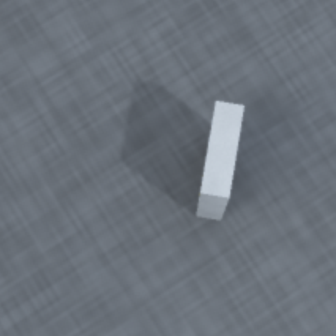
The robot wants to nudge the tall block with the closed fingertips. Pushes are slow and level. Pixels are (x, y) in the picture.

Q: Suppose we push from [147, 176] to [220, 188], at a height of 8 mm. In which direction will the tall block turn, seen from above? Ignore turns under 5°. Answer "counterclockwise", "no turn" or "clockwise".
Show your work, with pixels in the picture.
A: In the picture, it goes mostly right.
The center of mass is at [218, 164]. Projected to the push's height, it's at [215, 175].
The push's line passes below the center of mass.
Pushing right, below the center of mass, turns it counterclockwise.
Answer: counterclockwise
